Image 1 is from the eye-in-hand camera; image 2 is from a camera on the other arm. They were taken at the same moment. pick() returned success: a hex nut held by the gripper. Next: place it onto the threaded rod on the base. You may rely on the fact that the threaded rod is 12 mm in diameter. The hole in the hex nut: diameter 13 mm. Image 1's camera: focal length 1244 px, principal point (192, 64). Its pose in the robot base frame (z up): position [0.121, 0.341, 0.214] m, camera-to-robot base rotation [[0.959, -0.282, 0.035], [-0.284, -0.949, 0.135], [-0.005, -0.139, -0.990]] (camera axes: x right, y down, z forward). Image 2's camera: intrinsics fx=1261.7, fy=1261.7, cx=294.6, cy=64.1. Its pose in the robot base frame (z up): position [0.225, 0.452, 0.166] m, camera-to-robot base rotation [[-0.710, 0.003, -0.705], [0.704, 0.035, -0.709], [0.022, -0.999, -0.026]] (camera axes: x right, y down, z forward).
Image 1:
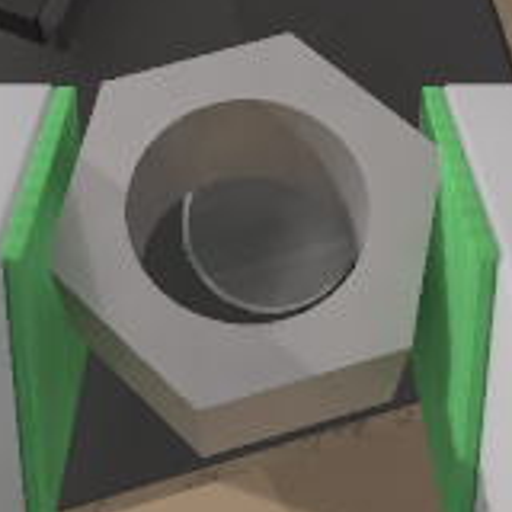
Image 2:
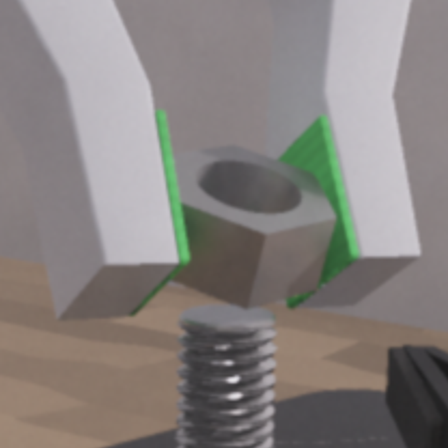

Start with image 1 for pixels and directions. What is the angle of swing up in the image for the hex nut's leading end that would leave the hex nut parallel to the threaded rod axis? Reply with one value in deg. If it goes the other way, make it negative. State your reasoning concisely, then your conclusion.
Leading end at (247, 275)
10 mm back along its center line: (247, 207)
If it were straight, that would be at (254, 280)
The difference has a component of 72.7 px up in the image
At about 19.18 px/mm, that's 72.7 / 19.18 = 3.8 mm
Its tail end leans asin(3.8 / 10) = 22° that way, so its leading end points down in the image
Final answer: +22
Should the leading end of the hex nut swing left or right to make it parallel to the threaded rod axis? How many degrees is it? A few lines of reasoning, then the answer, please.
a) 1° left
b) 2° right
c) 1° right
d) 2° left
Leading end at (247, 275)
10 mm back along its center line: (247, 207)
If it were straight, that would be at (254, 280)
The difference has a component of 6.5 px left
At about 18.99 px/mm, that's 6.5 / 18.99 = 0.3 mm
Its tail end leans asin(0.3 / 10) = 2° that way, so its leading end points right
Final answer: d
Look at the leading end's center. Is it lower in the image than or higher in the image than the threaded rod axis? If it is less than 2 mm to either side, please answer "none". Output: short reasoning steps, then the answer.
Leading end at (247, 275), threaded rod at (271, 222)
Gap along the axis ≈ 5.8 mm
Pushed straight on, it lands at (243, 272)
Its miss has a component of 50.2 px down in the image
Scale that way ≈ 15.58 px/mm
Offset = 50.2 / 15.58 = 3.2 mm
Final answer: lower
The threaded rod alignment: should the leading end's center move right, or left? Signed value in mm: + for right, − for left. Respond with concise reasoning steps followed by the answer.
Leading end at (247, 275), threaded rod at (271, 222)
Gap along the axis ≈ 5.8 mm
Pushed straight on, it lands at (243, 272)
Its miss has a component of 27.8 px left
Scale that way ≈ 15.41 px/mm
Offset = 27.8 / 15.41 = 1.8 mm
Final answer: +1.8
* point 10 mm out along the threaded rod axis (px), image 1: (281, 220)
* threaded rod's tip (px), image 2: (227, 314)
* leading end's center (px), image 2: (230, 260)
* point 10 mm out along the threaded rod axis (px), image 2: (229, 230)
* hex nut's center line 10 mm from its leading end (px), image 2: (248, 187)
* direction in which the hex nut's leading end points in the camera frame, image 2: [-0.23, 0.91, 0.34]
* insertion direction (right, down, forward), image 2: [-0.02, 1.00, 0.03]
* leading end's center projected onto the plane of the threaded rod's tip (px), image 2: (229, 307)
